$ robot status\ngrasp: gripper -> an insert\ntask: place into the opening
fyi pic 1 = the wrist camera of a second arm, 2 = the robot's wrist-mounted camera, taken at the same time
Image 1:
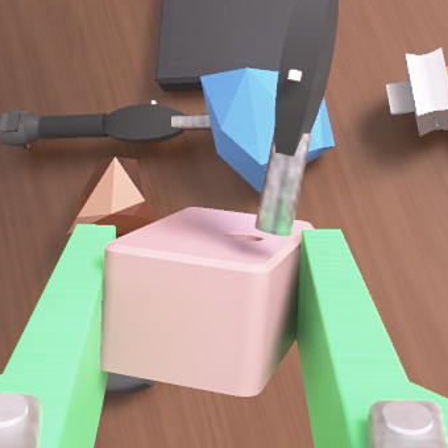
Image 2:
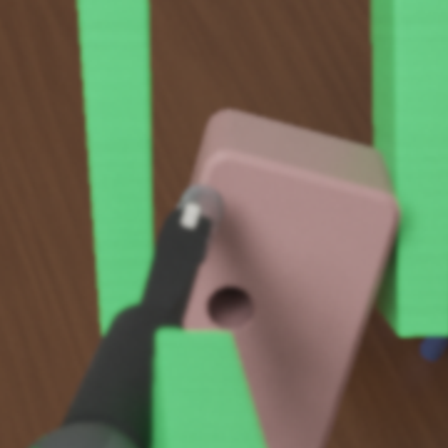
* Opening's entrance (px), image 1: [244, 236]
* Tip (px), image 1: [272, 231]
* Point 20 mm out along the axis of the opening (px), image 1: [256, 96]
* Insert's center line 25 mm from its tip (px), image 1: [311, 38]
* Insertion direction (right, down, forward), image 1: [-0.09, 1.00, 0.00]
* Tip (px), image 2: [203, 204]
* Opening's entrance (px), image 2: [230, 308]
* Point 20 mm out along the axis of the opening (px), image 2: [228, 389]
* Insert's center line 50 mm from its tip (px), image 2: [113, 422]
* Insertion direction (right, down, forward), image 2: [0.08, -0.25, 0.96]
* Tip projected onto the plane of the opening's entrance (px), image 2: [203, 193]
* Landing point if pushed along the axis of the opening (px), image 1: [270, 259]

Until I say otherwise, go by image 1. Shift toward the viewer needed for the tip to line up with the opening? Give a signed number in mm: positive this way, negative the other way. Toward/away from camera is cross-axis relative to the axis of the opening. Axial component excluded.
-13

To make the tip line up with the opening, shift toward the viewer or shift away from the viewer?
Away

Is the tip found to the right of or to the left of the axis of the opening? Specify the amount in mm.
Right, 4 mm

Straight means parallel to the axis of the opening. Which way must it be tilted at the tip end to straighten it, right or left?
right

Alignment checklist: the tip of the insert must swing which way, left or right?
right
